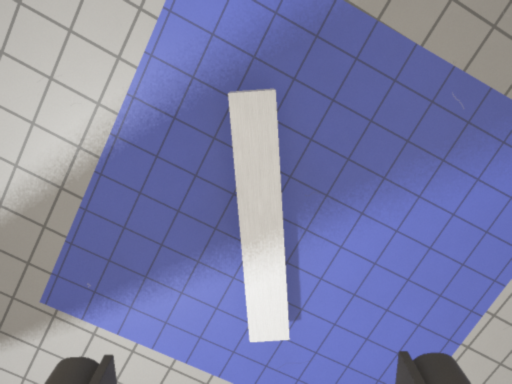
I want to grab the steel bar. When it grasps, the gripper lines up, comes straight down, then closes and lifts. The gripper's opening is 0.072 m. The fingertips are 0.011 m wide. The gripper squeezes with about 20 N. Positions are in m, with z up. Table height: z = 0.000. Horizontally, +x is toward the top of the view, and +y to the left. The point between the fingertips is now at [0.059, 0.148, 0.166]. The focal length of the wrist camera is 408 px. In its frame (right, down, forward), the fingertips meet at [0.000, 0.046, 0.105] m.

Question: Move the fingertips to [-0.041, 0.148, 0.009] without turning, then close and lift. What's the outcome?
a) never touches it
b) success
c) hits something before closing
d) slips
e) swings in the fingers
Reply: e

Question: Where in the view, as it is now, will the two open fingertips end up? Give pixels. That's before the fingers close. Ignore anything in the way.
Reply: [203, 332] and [307, 331]
